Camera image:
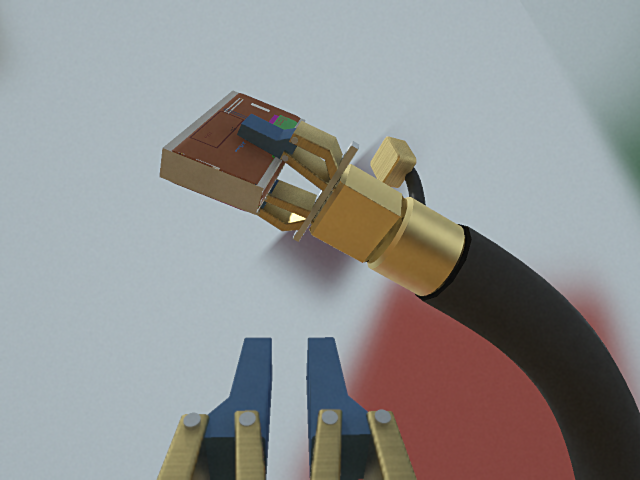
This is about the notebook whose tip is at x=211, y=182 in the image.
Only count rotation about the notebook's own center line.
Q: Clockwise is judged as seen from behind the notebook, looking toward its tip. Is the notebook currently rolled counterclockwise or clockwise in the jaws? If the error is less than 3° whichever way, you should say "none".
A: clockwise
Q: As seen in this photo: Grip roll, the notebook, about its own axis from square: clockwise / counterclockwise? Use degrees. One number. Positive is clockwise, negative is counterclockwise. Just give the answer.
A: -9
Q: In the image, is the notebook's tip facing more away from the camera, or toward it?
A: toward
